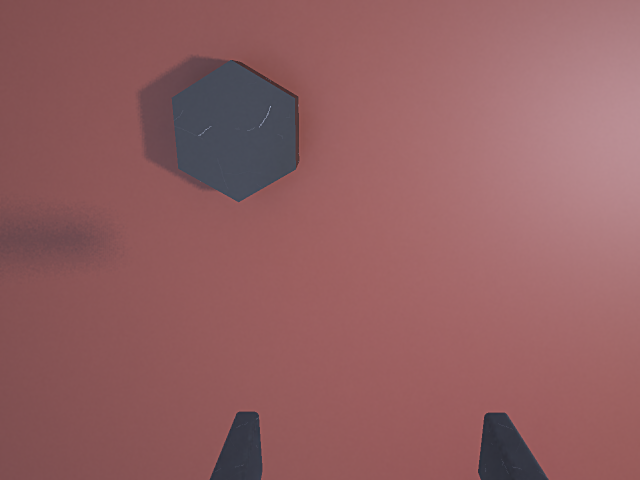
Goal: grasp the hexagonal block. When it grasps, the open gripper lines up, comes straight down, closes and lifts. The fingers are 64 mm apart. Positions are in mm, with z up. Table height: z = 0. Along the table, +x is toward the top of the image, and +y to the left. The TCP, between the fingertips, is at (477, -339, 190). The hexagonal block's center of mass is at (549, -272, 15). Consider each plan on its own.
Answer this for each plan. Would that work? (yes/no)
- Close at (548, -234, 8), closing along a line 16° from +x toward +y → no
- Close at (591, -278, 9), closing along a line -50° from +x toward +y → no
